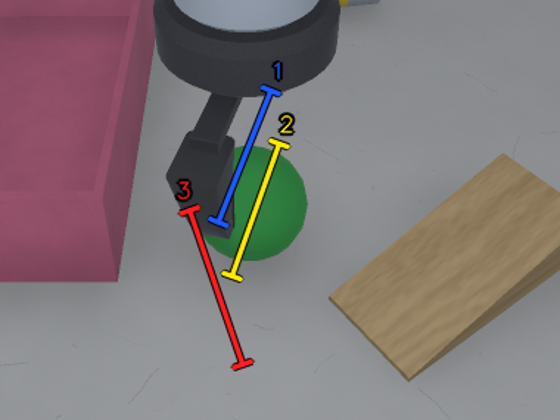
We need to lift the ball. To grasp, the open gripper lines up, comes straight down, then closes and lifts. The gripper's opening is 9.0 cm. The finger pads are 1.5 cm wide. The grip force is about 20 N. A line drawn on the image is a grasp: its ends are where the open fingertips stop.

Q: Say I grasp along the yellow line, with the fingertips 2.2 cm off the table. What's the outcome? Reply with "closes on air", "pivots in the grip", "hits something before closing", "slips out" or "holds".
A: holds
